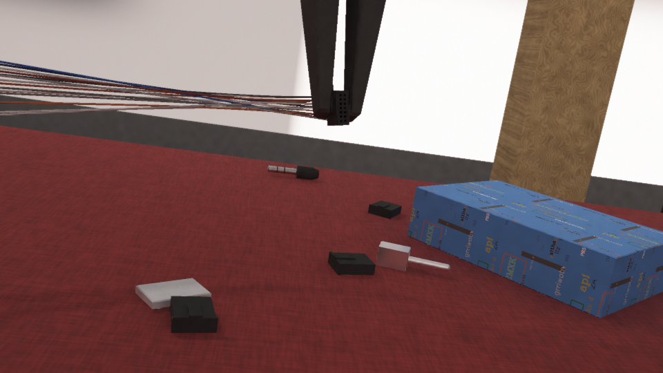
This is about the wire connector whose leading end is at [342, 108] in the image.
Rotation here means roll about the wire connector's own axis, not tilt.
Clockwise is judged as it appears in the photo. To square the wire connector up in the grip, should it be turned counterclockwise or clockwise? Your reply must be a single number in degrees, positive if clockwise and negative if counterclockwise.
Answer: 8
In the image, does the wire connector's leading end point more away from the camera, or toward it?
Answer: Toward
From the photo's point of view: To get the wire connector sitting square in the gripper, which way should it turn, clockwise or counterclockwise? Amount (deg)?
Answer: 8° clockwise
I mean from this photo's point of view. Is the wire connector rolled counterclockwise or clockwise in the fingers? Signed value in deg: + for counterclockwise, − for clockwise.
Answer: 8
